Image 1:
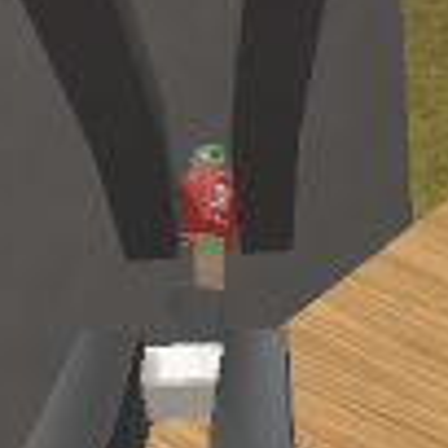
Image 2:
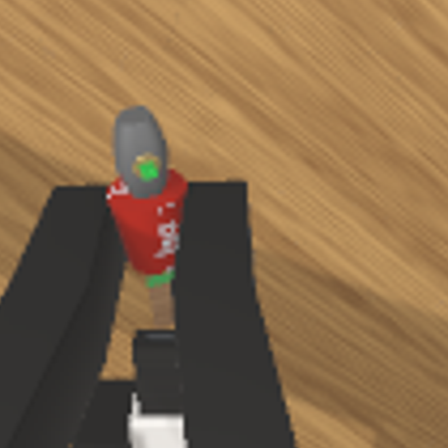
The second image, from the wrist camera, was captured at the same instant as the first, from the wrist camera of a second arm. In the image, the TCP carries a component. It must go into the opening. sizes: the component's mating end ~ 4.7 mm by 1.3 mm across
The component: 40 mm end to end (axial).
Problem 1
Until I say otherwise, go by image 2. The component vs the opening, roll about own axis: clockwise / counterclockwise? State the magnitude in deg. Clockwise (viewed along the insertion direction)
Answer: Hard to tell from this view: probably between 11° counterclockwise and 53° counterclockwise. A closer look or another angle would help.
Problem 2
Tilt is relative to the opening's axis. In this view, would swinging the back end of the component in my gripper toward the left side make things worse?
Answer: Yes
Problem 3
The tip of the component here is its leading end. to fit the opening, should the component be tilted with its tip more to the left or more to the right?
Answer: left
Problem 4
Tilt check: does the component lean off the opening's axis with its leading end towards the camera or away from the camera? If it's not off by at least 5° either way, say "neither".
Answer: neither
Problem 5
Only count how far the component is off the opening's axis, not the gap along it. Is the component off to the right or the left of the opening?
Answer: It's off to the right.
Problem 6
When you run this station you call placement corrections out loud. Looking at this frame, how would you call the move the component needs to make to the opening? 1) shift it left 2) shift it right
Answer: 1
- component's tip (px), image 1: (207, 290)
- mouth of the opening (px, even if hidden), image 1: (195, 301)
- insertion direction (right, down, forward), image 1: [0.06, 0.61, -0.79]
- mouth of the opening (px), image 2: (159, 338)
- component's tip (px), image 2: (169, 323)
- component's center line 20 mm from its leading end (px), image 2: (153, 227)
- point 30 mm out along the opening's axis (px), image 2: (144, 184)
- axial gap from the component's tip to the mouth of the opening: 3.1 mm
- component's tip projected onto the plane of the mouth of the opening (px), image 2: (170, 338)
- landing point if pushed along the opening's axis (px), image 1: (206, 302)
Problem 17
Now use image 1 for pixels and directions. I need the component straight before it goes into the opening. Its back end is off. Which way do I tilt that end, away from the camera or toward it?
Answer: Away from the camera.
